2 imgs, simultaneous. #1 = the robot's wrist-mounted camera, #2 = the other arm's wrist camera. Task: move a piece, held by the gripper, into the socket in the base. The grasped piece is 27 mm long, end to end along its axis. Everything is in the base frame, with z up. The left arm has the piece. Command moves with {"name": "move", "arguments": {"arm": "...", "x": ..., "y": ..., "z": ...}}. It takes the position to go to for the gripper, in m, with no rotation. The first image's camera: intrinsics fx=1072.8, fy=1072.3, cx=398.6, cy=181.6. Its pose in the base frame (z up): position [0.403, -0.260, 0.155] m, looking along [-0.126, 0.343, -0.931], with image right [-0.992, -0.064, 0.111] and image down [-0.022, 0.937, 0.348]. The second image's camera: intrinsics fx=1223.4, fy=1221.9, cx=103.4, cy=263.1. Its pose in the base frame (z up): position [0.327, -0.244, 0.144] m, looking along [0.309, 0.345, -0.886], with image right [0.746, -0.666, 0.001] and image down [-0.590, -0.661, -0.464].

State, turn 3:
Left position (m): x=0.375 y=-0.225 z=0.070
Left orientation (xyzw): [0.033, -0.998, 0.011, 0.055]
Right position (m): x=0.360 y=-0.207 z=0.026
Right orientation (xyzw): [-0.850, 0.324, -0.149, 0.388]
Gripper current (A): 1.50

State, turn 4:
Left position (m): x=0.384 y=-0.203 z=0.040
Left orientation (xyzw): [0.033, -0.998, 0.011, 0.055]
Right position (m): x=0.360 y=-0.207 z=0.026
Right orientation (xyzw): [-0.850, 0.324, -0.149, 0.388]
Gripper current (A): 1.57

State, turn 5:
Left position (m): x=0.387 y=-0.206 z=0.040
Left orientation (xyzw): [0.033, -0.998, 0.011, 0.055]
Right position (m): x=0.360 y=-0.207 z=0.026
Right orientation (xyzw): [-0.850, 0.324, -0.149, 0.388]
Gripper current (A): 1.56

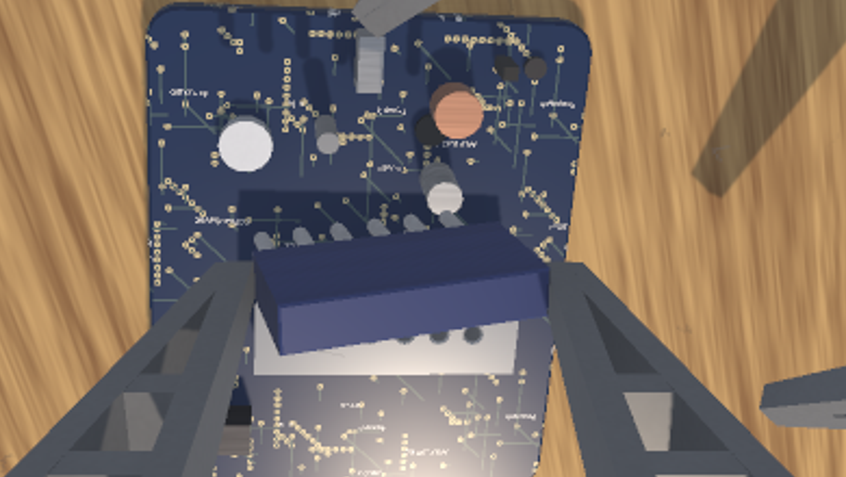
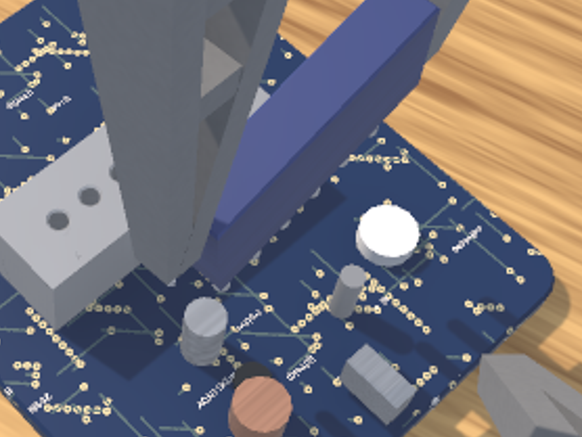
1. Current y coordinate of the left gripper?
-0.206

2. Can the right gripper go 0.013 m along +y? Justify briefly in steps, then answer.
Now at x=0.360 y=-0.207 z=0.026
Move by x=0.000 y=0.013 z=0.000
x: 0.360 + 0.000 = 0.360
y: -0.207 + 0.013 = -0.194
z: 0.026 + 0.000 = 0.026
So: {"name": "move", "arguments": {"arm": "right", "x": 0.360, "y": -0.194, "z": 0.026}}
